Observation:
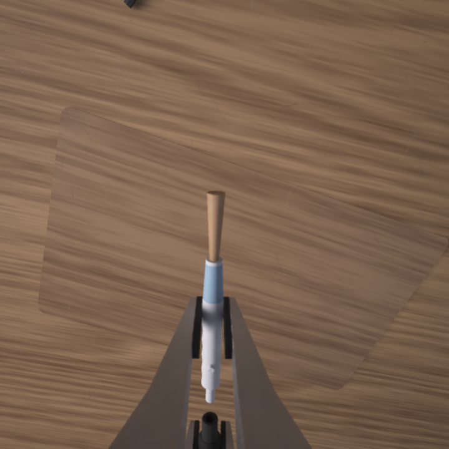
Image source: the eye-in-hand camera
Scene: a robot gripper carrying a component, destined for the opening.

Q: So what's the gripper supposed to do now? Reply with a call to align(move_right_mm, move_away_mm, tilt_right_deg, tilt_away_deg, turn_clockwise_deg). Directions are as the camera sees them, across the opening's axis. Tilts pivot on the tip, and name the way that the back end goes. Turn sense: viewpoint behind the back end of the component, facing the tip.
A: align(0.0, 0.1, 0, 0, 0)
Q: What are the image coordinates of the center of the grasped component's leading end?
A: [210, 399]
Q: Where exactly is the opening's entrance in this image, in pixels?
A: [209, 418]
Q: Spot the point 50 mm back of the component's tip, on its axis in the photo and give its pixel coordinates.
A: [213, 297]
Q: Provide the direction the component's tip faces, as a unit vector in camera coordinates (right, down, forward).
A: [-0.03, 0.94, 0.34]
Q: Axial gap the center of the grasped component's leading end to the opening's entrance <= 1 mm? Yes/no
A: No
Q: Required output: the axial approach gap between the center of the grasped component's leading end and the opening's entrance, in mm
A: 11.3 mm
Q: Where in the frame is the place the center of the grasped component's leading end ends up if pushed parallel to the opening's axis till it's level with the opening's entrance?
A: [209, 418]
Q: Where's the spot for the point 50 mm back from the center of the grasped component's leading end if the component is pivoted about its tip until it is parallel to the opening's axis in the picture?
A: [212, 297]
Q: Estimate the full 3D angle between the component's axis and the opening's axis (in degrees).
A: 0°
